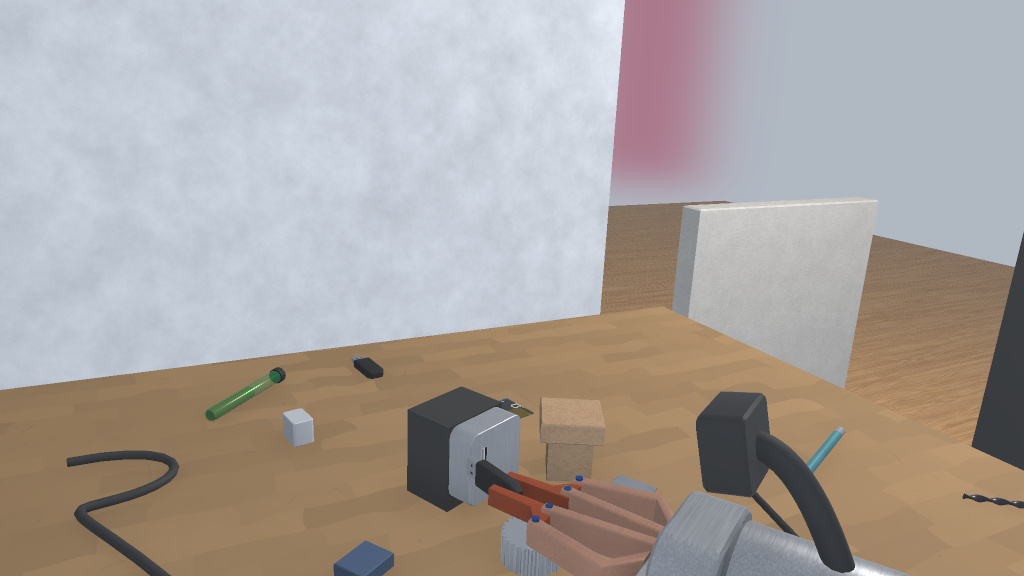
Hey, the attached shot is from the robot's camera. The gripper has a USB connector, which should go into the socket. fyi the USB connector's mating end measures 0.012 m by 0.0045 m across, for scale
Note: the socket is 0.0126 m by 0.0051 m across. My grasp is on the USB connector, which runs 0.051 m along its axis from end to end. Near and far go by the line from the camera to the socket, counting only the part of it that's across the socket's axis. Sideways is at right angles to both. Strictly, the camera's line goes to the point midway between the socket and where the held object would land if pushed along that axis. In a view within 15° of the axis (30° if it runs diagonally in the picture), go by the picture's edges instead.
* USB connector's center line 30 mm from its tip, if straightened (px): x=504, y=481
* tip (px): x=469, y=464

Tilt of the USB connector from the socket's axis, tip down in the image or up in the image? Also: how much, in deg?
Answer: up, 7°

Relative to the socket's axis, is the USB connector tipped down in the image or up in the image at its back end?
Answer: down
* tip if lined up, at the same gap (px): x=484, y=456
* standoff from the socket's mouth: 0.06 cm

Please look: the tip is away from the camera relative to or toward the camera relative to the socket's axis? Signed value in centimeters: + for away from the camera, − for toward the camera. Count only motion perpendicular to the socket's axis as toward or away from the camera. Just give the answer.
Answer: -1.27

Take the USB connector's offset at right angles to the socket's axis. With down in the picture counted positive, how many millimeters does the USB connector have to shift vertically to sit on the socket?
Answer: -9.0 mm

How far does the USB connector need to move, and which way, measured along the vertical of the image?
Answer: 9.0 mm toward the top
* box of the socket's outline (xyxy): [481, 446, 487, 465]
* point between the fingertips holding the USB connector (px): x=499, y=487
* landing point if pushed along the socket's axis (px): x=468, y=464
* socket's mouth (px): x=484, y=456
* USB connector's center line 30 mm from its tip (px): x=497, y=484

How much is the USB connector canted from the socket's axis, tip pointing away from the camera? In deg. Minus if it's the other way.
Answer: 10

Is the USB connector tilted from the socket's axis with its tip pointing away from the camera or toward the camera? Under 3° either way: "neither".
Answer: away
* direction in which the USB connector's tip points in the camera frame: [-0.63, -0.23, 0.74]
